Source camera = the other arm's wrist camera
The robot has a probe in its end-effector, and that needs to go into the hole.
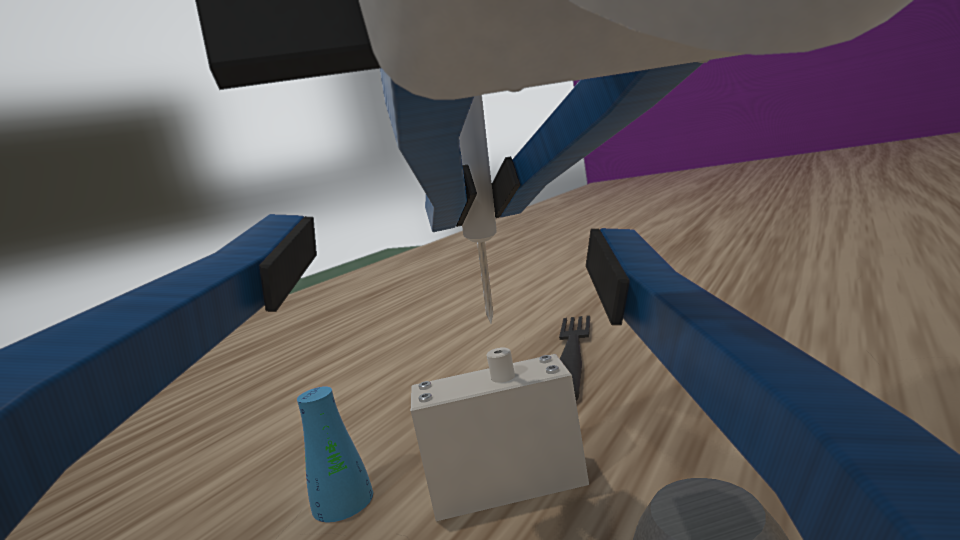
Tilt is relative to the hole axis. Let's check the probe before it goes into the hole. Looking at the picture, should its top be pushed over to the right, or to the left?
Left
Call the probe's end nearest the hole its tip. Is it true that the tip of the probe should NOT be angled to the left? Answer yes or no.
yes
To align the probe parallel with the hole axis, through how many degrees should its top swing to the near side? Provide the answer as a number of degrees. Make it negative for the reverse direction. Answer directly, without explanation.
-12.0
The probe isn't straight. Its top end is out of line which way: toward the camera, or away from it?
toward
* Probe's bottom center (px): (490, 323)
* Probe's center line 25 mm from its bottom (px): (483, 260)
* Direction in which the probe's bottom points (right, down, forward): [0.11, 0.91, 0.40]
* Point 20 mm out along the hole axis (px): (488, 299)
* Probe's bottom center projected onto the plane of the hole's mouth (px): (495, 349)
